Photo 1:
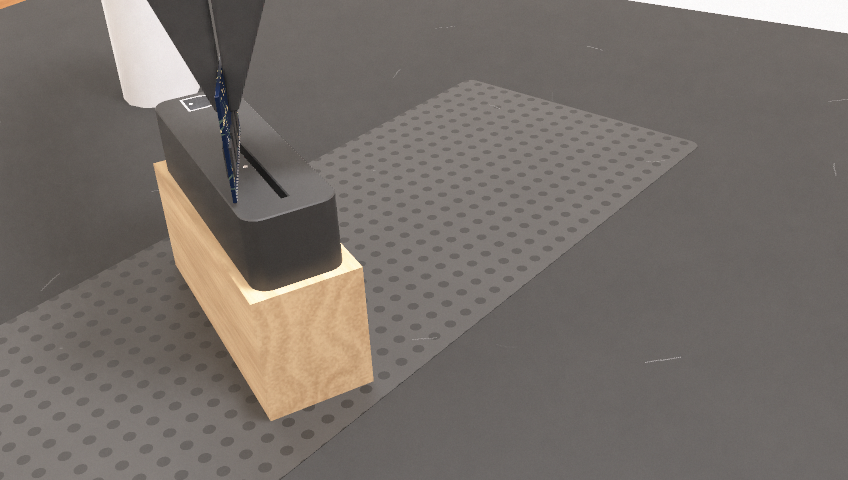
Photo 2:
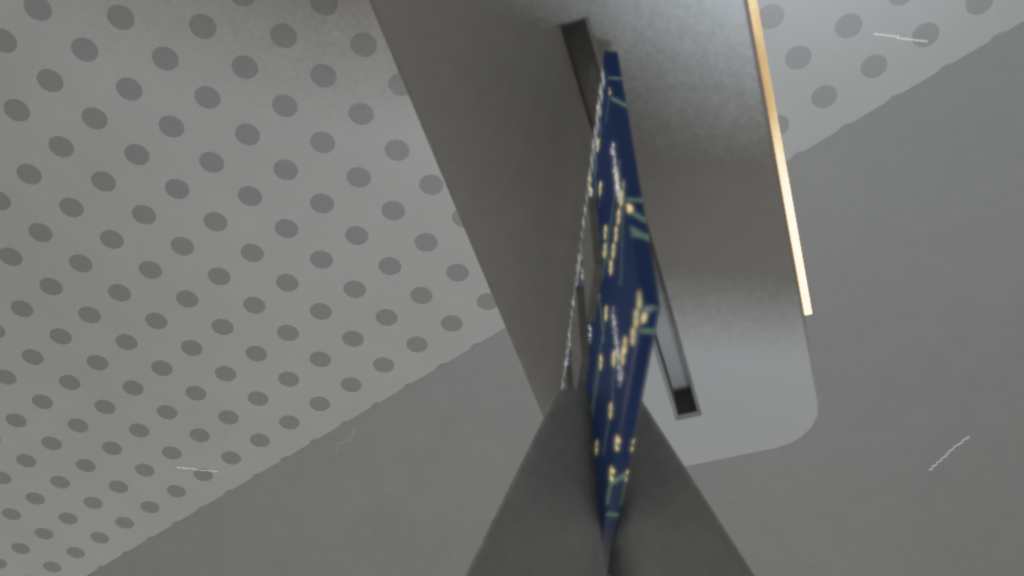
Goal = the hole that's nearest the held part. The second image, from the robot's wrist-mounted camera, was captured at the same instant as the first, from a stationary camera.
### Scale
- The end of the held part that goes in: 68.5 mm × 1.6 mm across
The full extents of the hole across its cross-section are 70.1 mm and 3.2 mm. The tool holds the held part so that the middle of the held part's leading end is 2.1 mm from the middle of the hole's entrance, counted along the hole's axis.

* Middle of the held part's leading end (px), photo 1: (237, 165)
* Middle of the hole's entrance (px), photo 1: (255, 164)
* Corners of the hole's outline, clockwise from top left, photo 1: (227, 136), (233, 134), (288, 195), (281, 197)
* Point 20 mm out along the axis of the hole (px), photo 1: (249, 123)
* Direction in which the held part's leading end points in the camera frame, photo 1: [0.04, 0.84, 0.54]
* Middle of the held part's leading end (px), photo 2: (581, 274)
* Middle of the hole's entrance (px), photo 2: (638, 248)
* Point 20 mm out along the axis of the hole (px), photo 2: (653, 343)
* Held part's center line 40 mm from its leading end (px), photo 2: (599, 498)
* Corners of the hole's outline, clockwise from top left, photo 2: (559, 28), (585, 21), (698, 413), (678, 417)
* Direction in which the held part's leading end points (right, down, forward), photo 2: [0.00, -0.63, 0.78]
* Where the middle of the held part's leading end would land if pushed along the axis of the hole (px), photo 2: (580, 264)
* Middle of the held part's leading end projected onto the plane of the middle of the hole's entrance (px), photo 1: (238, 169)
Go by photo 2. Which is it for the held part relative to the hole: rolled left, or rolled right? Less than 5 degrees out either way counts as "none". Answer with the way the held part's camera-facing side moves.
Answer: Right
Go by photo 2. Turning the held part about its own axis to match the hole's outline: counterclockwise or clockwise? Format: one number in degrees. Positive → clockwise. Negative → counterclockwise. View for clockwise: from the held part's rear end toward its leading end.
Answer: -21
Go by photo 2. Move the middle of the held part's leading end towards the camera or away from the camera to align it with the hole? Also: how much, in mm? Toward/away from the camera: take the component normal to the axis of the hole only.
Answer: Towards, 2 mm
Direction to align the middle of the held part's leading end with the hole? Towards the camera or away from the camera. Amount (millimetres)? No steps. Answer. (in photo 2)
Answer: Towards, 2 mm
